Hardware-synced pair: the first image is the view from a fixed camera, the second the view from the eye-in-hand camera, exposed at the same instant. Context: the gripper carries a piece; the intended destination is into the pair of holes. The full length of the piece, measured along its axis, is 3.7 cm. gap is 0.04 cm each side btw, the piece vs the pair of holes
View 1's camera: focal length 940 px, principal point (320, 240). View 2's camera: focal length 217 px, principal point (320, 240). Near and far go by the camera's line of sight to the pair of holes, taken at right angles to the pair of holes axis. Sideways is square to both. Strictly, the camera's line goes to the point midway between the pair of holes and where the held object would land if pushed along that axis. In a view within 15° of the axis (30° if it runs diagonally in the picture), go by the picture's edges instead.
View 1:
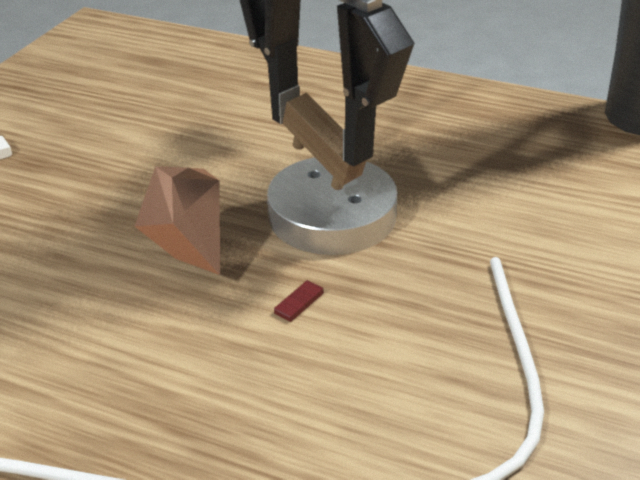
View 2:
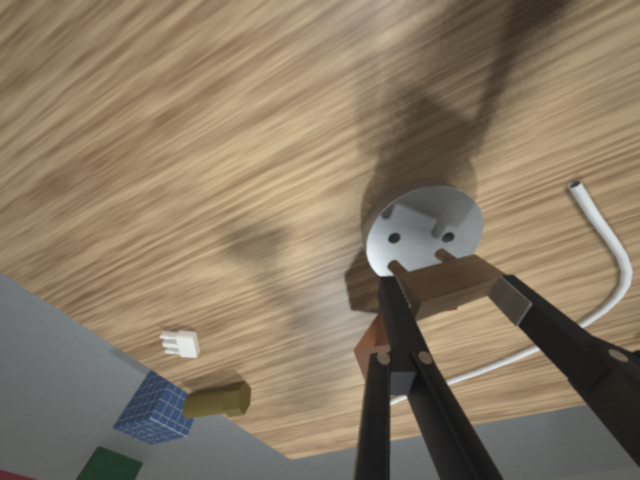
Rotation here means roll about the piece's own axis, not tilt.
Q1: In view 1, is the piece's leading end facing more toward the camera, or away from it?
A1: away
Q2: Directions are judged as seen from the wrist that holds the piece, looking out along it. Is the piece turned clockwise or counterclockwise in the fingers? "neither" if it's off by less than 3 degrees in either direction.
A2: neither
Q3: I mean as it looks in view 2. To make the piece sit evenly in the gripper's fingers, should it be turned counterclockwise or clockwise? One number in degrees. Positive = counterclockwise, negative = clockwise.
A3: 1
